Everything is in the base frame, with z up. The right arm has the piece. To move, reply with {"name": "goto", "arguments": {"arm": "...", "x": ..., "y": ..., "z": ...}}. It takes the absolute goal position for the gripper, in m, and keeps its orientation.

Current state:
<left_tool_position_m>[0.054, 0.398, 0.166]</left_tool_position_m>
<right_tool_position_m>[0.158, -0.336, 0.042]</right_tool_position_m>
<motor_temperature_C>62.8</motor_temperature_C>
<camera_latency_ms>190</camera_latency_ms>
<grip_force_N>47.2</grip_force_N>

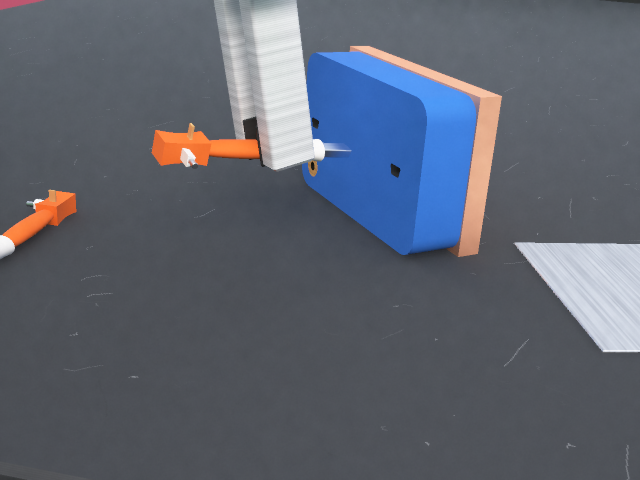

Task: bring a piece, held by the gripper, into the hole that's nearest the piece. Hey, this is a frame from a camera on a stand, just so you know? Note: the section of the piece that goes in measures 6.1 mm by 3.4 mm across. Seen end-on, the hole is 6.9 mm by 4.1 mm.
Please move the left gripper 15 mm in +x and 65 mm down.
{"name": "goto", "arguments": {"arm": "left", "x": 0.069, "y": 0.398, "z": 0.101}}
